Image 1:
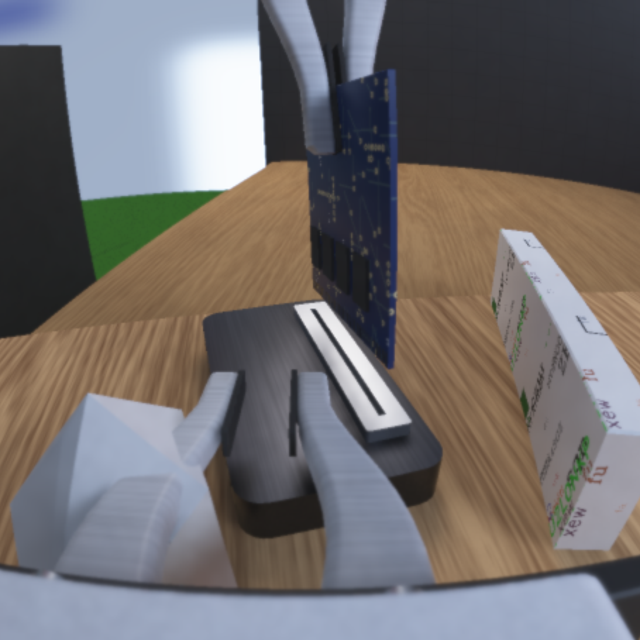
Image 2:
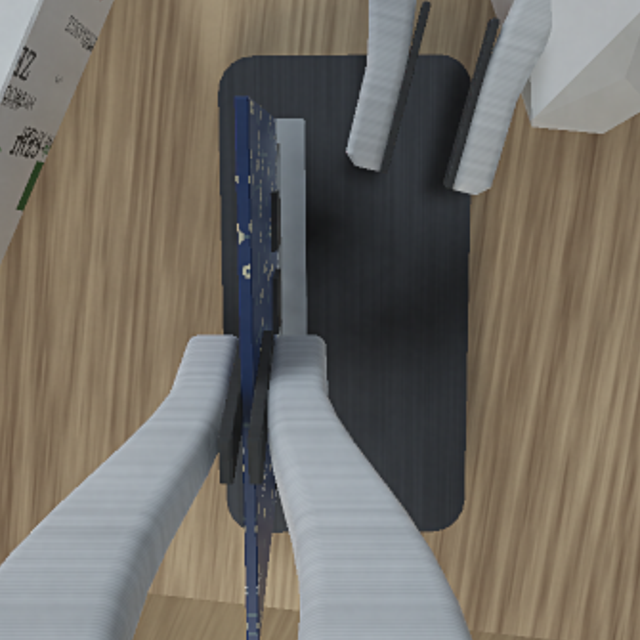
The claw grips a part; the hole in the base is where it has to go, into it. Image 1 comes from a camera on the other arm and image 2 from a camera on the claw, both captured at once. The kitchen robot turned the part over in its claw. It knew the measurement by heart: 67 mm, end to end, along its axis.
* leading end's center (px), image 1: [345, 320]
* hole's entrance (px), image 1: [341, 352]
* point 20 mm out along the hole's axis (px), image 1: [342, 292]
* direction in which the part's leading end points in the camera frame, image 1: [0.05, 0.88, 0.47]
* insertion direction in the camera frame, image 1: [0.03, 0.84, 0.55]
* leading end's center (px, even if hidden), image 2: [274, 298]
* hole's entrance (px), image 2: [276, 308]
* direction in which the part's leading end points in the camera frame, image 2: [0.01, -0.23, 0.97]
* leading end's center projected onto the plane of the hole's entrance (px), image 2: [277, 293]
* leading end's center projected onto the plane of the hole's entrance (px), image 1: [344, 357]
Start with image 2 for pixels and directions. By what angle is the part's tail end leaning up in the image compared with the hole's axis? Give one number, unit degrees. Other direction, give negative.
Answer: -4.9
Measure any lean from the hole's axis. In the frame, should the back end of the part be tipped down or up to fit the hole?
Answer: up
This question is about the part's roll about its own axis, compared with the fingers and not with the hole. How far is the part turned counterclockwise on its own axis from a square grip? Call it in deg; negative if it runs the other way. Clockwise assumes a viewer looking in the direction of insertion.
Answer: 0.0
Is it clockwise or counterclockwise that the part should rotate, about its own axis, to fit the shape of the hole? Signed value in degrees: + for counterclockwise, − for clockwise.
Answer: +0.2
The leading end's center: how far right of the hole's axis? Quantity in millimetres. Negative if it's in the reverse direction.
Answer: +0.1
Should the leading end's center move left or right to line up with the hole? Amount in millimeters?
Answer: left, 0.1 mm
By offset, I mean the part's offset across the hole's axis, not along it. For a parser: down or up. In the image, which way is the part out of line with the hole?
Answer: up
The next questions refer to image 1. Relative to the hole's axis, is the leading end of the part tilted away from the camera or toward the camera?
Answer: toward
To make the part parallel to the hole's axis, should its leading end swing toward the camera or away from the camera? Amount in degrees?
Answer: away, 4.7°
